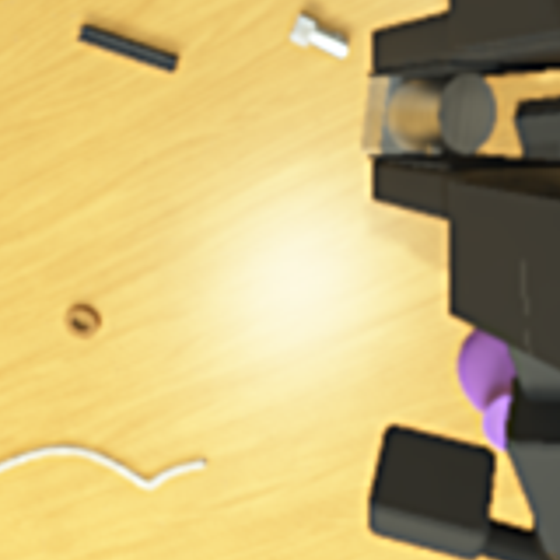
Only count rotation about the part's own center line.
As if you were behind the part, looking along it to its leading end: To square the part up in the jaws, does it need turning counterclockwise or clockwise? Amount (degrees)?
Counterclockwise, 9 deg

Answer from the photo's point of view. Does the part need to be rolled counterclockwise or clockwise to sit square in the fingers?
Counterclockwise
